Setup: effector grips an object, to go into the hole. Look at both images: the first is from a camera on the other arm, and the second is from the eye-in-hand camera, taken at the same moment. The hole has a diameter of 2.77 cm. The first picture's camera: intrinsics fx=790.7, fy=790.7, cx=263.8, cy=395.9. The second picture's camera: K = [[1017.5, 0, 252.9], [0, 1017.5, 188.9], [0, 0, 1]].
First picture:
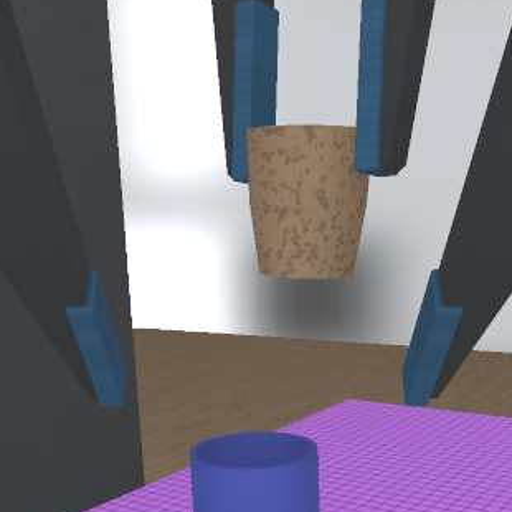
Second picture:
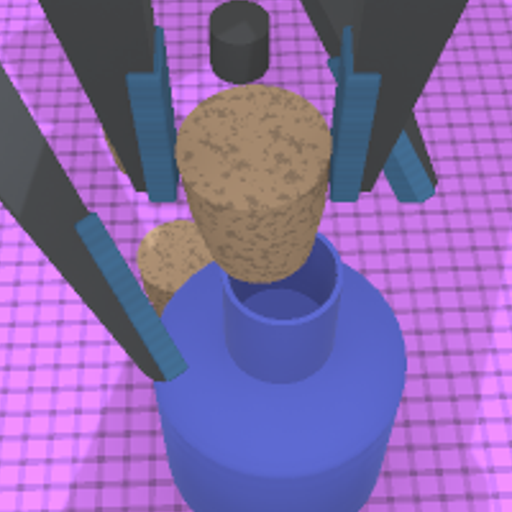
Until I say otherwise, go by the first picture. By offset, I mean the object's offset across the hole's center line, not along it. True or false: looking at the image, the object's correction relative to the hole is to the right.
False
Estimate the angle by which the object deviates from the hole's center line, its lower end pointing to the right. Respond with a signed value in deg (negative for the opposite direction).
-3
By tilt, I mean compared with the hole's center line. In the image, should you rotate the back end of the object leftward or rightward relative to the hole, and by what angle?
Leftward, 3°
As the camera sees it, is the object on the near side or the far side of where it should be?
the far side
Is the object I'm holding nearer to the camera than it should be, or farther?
It's farther than it should be.
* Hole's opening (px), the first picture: (253, 449)
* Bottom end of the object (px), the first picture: (306, 274)
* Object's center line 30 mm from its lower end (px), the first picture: (309, 142)
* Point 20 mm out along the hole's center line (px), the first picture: (250, 367)
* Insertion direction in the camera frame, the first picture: [0.04, 0.97, 0.23]
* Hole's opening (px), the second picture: (282, 271)
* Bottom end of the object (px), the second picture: (260, 237)
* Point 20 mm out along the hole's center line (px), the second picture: (284, 227)
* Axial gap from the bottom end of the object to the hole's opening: 40.4 mm
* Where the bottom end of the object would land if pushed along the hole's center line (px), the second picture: (259, 327)
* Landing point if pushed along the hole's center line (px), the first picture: (310, 436)
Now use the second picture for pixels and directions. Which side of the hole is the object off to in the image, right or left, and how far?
Left, 5.2 mm
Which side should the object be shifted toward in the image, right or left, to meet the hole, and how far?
Right, 5.2 mm
